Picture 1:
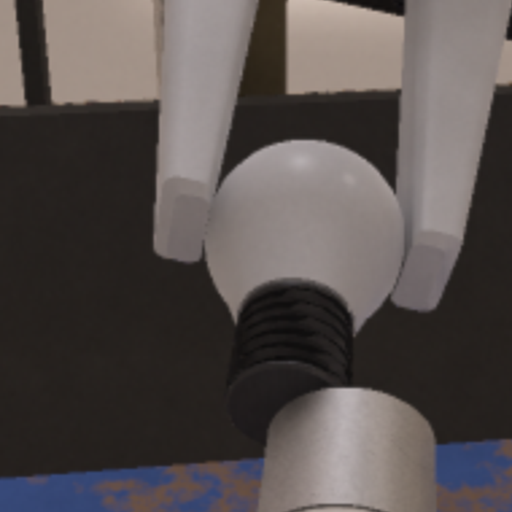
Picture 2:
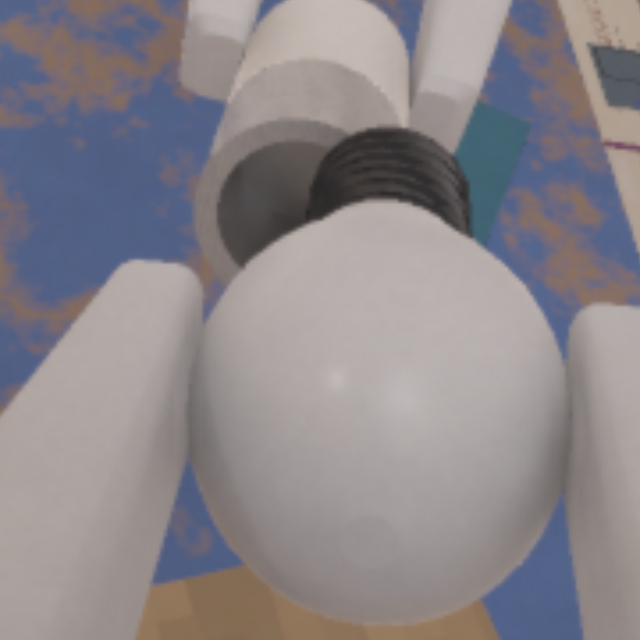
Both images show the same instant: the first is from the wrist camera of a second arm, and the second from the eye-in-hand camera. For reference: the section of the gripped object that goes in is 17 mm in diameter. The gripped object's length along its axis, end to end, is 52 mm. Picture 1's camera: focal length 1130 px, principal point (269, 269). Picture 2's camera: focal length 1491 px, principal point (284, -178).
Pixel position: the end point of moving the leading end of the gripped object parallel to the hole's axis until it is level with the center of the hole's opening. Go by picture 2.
(389, 193)
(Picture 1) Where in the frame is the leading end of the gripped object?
(286, 410)
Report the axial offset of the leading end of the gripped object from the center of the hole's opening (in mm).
0.5
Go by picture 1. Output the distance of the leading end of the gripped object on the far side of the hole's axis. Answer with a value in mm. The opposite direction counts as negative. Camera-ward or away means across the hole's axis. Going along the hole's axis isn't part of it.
-5.1
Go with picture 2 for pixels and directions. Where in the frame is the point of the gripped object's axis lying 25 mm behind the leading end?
(382, 330)
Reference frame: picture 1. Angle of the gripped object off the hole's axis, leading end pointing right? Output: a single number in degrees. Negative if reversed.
0.6
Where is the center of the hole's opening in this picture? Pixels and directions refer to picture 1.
(350, 444)
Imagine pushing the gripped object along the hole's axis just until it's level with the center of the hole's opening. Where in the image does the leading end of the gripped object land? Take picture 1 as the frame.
(286, 412)
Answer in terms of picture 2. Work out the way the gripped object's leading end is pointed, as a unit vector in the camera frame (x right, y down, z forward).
[0.10, -0.24, 0.97]
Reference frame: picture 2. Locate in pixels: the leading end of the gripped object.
(389, 195)
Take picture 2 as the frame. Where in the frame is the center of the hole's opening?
(297, 217)
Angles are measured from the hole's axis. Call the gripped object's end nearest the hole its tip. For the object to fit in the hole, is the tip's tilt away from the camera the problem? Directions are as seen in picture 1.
No
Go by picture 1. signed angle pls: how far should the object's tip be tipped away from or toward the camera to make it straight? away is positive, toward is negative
+2.5°
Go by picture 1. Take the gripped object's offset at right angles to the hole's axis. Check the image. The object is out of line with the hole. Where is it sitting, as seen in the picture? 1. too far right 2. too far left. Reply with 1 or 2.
2
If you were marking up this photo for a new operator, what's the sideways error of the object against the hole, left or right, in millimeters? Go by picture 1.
Left, 8.9 mm
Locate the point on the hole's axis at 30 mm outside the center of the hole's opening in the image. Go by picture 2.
(267, 374)
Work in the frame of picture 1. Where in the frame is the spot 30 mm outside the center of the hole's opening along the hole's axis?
(360, 291)
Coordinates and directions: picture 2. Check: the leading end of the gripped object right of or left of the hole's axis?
right
